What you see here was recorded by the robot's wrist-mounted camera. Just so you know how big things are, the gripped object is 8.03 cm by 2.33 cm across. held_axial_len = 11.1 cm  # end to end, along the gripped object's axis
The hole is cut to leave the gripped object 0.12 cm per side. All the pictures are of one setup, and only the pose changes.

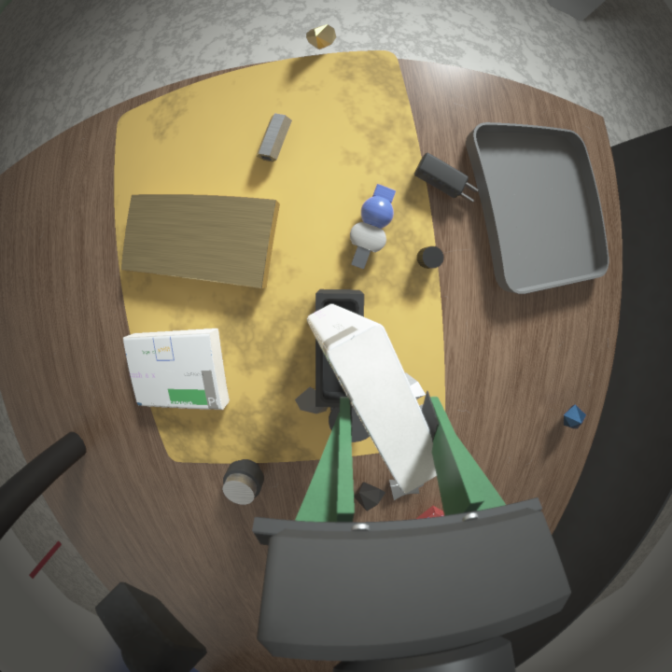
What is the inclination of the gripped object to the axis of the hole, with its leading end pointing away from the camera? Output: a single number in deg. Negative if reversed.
2
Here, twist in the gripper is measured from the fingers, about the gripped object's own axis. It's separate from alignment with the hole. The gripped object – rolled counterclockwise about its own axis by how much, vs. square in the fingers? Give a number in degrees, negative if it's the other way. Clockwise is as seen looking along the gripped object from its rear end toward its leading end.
28
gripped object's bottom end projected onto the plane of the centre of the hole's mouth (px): (343, 353)
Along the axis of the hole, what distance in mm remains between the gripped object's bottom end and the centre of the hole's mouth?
Can't tell exactly from this far: probably 2 to 26 mm. A closer look would help.

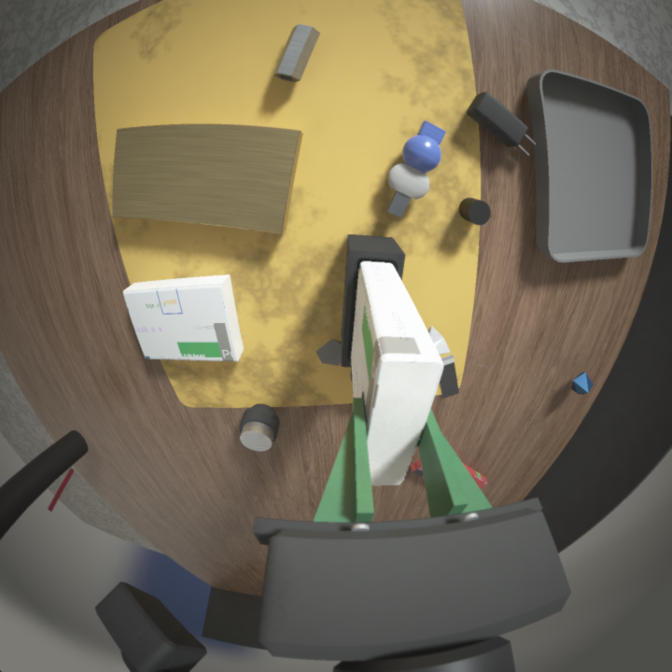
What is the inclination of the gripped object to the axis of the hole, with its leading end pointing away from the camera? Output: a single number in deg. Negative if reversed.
0
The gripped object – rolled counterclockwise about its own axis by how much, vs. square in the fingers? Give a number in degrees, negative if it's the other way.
-2
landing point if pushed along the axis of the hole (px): (371, 315)
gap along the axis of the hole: 0.4 mm

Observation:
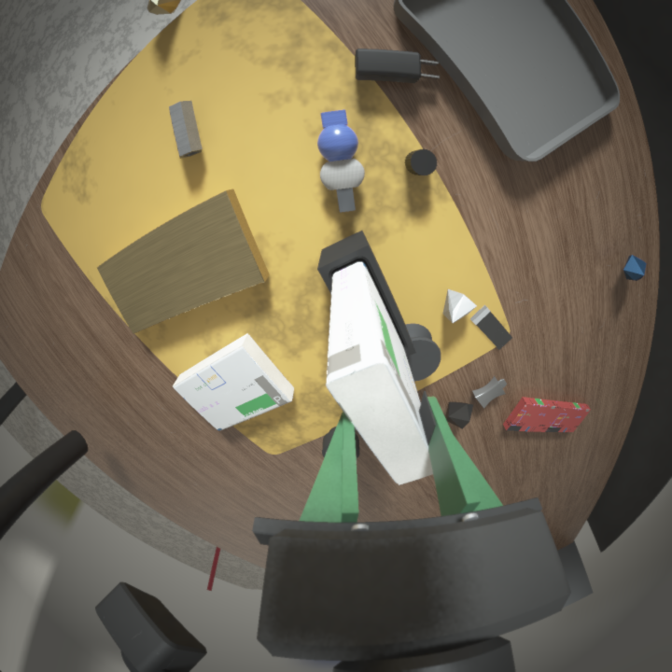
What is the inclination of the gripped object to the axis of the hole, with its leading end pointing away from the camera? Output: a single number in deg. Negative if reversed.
0
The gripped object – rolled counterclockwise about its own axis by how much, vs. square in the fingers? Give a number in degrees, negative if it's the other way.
28
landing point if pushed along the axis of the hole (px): (370, 315)
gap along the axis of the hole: 0.2 mm

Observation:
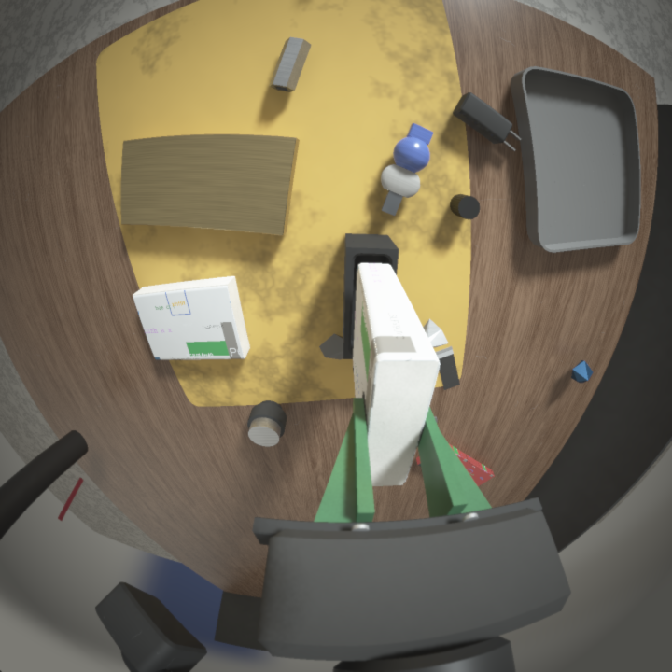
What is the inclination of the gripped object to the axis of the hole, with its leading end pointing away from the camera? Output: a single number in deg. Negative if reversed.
0
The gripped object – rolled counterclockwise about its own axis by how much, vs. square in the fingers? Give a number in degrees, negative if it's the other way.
0
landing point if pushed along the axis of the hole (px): (369, 308)
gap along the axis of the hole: 14.2 mm

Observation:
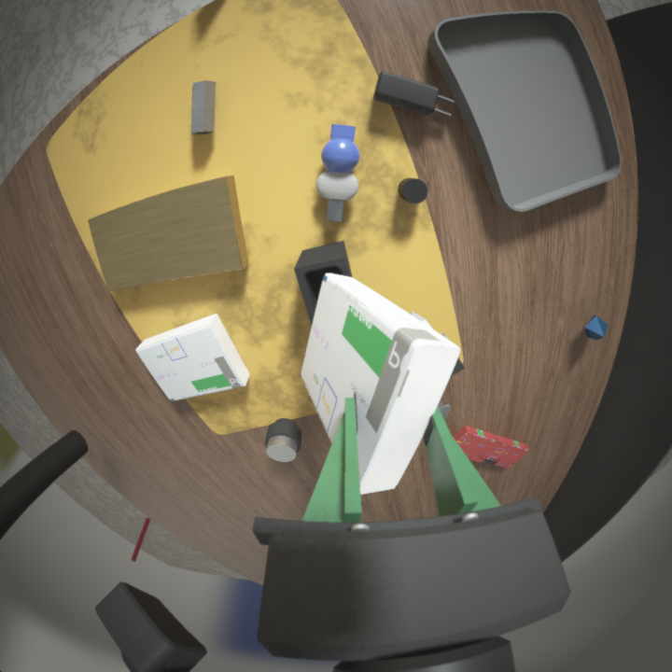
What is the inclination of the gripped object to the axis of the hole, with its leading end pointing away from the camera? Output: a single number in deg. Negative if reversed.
7
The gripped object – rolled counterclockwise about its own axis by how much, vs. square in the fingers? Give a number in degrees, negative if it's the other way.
-14
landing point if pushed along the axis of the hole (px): (327, 317)
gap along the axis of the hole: 17.7 mm

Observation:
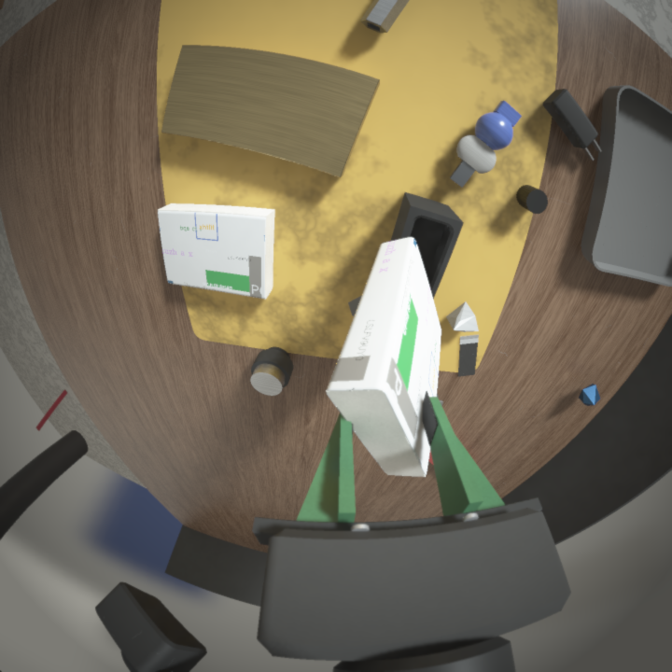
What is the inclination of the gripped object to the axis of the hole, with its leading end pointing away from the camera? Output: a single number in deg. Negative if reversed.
-5
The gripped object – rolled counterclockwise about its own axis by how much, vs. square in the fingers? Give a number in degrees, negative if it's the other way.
25
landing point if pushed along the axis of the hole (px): (412, 282)
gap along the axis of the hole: 13.5 mm
